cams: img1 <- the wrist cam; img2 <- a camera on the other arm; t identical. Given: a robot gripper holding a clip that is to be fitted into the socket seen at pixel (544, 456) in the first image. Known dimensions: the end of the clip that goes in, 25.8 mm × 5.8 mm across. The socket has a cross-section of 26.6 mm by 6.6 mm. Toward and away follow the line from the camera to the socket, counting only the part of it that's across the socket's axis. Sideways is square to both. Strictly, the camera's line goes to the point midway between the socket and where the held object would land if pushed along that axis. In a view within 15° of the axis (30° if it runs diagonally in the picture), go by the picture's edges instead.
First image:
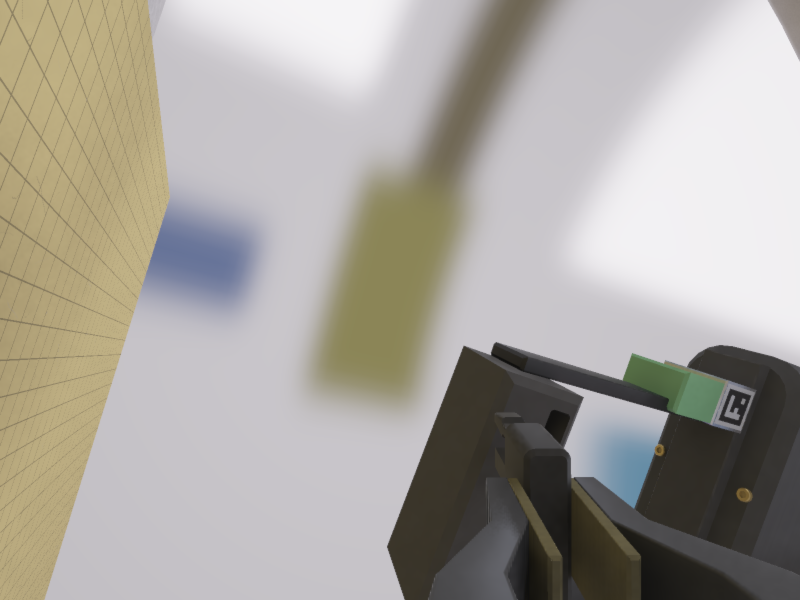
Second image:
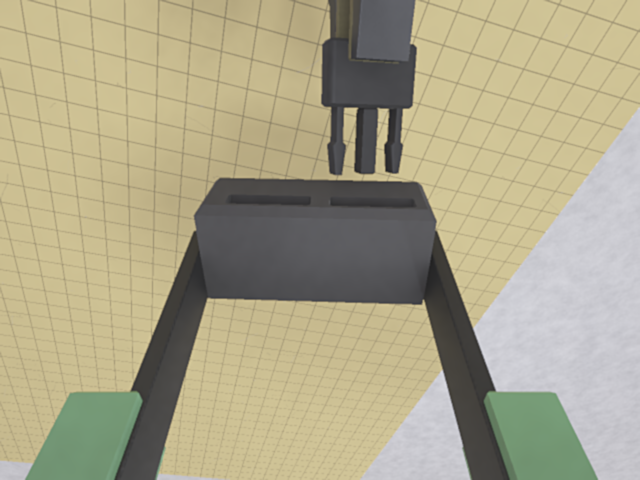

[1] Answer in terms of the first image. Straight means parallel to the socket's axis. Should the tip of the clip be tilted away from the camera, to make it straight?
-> No
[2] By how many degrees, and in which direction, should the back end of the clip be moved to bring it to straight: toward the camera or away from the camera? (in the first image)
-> 14°, away from the camera
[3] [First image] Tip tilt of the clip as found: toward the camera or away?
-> As found, the tip is tilted 14° away from the camera.
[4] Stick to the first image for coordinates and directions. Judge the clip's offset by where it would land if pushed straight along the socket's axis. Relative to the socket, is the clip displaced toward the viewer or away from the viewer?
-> Toward the viewer
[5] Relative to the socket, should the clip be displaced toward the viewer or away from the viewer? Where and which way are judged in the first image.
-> Away from the viewer
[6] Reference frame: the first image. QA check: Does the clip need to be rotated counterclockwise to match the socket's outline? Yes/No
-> No
